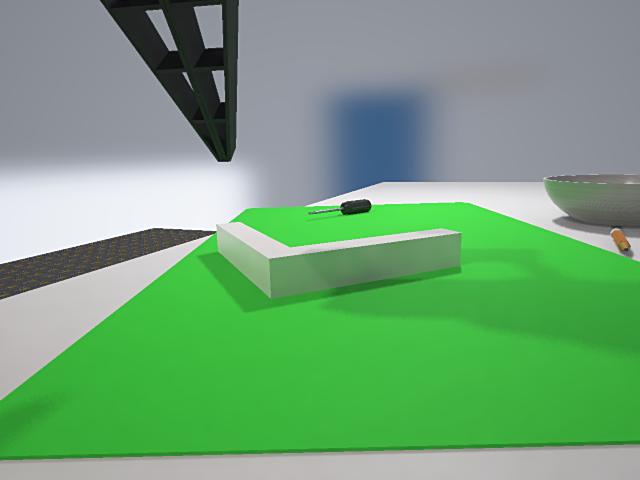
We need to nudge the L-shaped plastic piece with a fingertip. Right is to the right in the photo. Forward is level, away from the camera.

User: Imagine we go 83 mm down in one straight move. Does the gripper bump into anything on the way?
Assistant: No
